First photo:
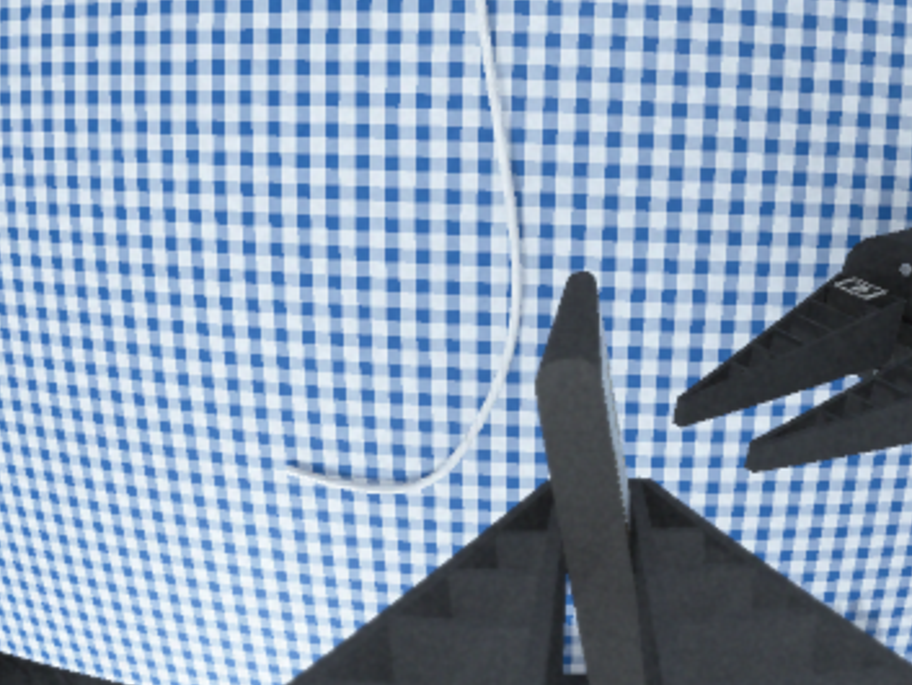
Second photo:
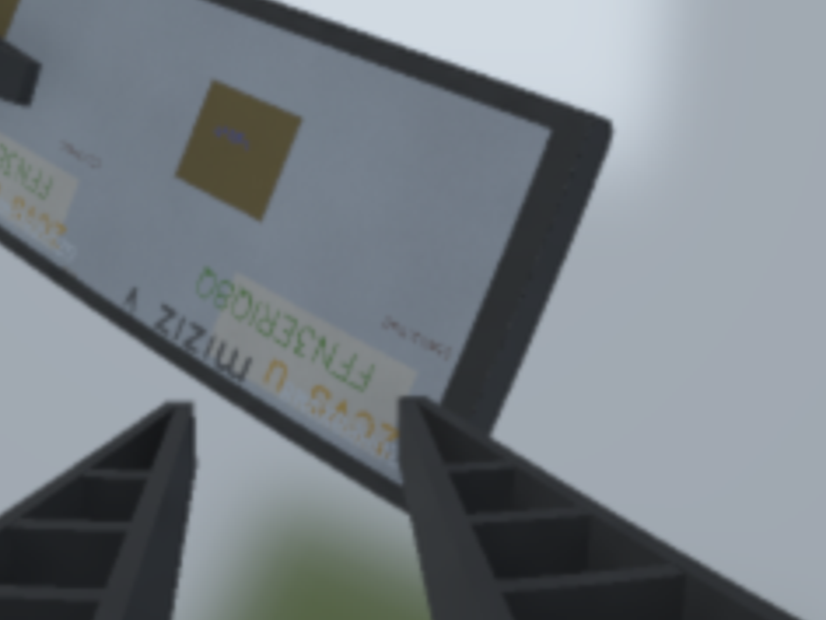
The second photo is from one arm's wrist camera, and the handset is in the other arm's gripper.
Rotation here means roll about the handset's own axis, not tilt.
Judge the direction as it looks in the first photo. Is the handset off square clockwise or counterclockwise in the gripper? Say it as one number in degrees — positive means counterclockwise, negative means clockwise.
8

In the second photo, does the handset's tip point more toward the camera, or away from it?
toward

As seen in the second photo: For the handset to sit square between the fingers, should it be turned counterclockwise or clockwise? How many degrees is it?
counterclockwise, 8°

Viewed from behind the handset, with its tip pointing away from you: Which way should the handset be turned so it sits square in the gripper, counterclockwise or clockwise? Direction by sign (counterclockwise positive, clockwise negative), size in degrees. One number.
-8

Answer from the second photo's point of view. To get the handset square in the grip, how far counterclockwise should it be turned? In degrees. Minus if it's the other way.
8
